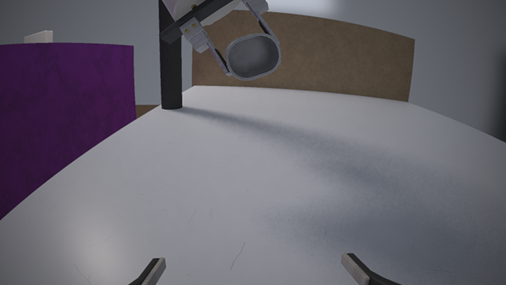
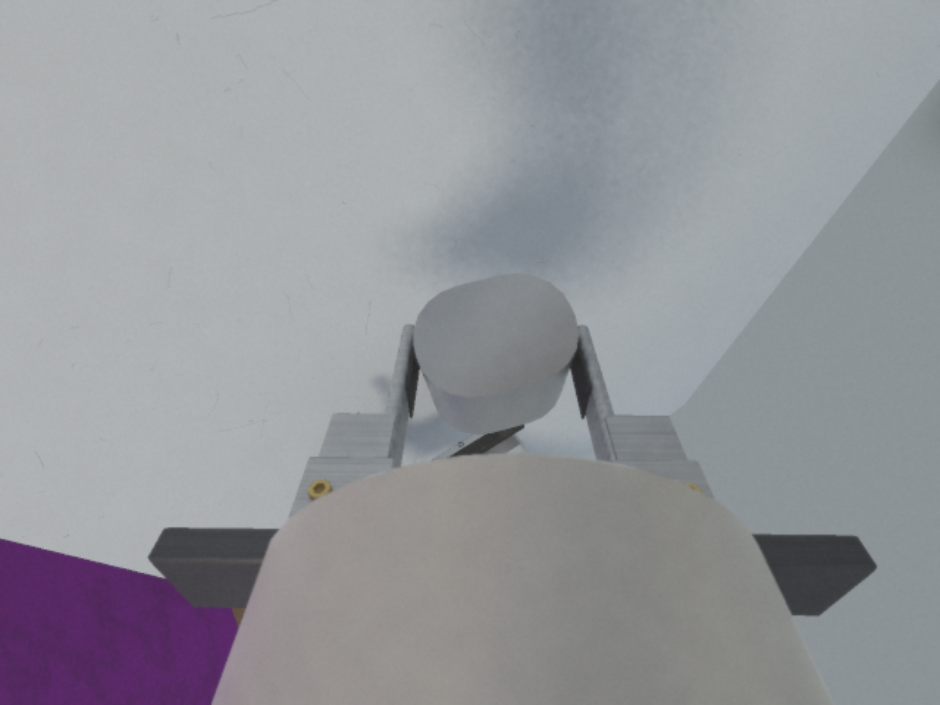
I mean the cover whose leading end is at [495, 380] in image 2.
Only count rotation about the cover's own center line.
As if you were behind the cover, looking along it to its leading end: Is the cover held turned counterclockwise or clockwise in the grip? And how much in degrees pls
Counterclockwise, 15 degrees
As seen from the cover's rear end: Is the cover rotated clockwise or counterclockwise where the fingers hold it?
Counterclockwise
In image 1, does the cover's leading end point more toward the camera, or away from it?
Toward
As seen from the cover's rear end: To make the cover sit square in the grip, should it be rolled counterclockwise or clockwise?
Clockwise
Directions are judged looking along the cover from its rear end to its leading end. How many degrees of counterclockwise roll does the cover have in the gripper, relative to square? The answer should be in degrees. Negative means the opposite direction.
15
